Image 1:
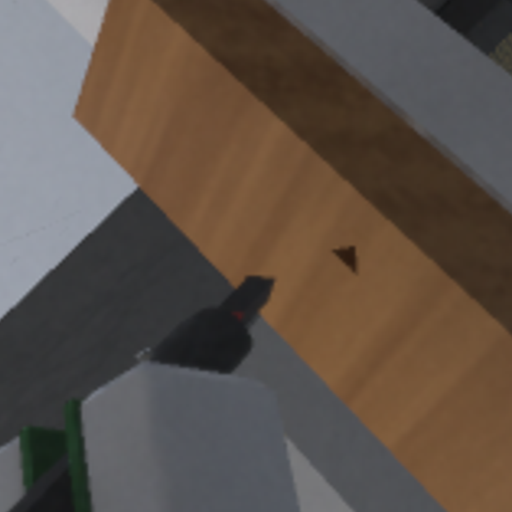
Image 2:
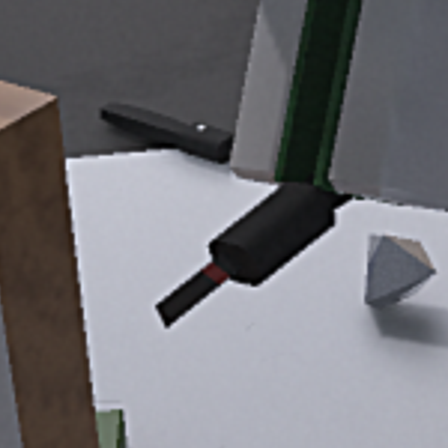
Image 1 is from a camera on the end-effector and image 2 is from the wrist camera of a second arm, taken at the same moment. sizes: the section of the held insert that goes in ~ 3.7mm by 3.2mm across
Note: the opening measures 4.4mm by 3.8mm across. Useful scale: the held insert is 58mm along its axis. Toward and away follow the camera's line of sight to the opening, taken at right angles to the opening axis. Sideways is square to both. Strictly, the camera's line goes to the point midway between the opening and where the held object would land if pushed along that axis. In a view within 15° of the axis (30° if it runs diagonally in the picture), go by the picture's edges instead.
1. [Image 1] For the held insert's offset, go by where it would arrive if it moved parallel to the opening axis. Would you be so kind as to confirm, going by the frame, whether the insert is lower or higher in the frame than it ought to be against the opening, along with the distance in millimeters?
Higher, 2.4 mm
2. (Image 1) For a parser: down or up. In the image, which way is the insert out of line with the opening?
up
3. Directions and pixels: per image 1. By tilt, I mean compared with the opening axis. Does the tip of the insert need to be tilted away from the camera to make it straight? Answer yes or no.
no
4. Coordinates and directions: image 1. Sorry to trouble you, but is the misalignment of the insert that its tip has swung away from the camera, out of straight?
Yes
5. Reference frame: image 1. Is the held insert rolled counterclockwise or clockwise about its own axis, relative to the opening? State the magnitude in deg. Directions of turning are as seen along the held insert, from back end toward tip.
Unclear from this view: somewhere between 29° clockwise and 5° counterclockwise. A closer look or another angle would help.
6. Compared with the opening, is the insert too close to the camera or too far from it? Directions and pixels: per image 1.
Too close
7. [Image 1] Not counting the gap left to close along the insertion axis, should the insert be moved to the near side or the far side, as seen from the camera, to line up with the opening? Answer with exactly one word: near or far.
far
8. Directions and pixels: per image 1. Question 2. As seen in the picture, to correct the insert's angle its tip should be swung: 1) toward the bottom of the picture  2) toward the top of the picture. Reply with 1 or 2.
1
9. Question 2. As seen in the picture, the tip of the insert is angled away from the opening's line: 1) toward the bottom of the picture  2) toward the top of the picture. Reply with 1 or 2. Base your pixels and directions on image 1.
2
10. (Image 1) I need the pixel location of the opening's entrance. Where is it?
(347, 257)
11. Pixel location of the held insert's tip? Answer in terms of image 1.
(264, 284)
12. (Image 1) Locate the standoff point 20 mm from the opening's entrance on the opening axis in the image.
(232, 328)
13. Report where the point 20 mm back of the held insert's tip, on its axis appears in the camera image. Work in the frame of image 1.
(178, 375)
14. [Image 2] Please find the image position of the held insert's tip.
(164, 319)
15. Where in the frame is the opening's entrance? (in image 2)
(32, 362)
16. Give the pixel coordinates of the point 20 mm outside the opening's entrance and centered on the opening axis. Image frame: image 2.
(135, 291)
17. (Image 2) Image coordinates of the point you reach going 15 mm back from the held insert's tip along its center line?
(247, 252)
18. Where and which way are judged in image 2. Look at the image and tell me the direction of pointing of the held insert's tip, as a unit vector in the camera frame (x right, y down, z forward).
[-0.73, 0.60, -0.32]
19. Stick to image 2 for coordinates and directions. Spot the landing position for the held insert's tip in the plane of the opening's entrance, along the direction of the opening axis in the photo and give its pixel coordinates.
(75, 382)
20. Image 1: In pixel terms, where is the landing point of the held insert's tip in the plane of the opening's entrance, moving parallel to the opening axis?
(366, 222)
